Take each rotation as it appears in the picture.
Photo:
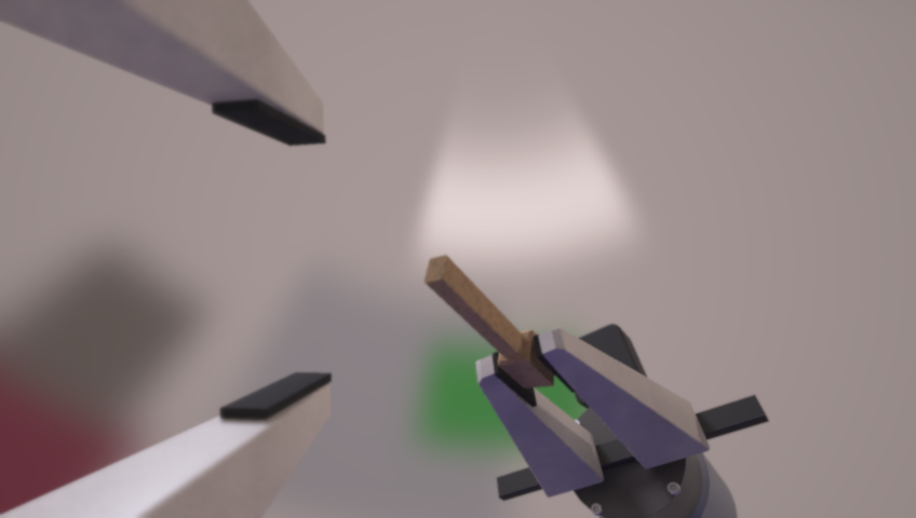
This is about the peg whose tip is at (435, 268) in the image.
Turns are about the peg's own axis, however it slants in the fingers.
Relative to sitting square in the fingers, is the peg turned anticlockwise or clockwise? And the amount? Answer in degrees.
clockwise, 16.9°
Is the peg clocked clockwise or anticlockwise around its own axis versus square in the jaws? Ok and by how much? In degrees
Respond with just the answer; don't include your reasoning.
clockwise, 16.9°
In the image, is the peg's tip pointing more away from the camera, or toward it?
toward
